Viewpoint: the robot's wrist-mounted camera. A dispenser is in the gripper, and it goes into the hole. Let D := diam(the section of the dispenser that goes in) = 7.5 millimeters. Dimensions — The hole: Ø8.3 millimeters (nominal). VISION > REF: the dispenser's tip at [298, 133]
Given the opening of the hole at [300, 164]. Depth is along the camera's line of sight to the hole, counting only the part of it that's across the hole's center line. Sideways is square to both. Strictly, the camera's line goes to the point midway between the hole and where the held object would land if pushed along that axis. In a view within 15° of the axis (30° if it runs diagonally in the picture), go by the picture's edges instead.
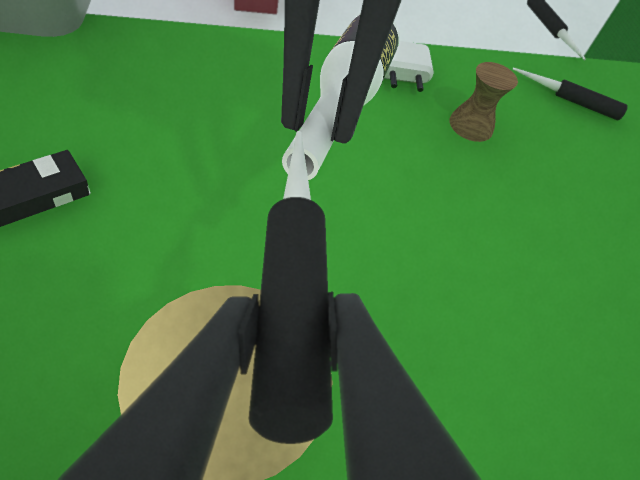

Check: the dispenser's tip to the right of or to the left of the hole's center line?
left
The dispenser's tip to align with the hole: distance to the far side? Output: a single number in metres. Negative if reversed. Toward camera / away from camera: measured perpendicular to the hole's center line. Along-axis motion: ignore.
0.009
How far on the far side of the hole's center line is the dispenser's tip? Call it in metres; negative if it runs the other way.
-0.009
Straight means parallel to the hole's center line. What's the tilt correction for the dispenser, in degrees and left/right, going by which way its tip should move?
15° right
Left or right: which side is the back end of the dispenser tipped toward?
Right
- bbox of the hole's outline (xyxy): [286, 152, 313, 176]
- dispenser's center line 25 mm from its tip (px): [297, 185]
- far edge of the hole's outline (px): [294, 174]
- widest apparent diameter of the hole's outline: 29 px
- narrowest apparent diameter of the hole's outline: 23 px
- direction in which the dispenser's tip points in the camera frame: [-0.03, -0.65, 0.76]
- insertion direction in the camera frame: [0.25, -0.61, 0.75]
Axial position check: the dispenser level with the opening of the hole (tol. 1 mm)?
yes
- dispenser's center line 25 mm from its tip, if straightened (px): [268, 181]
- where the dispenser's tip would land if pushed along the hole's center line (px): [299, 132]
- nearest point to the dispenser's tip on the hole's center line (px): [299, 165]
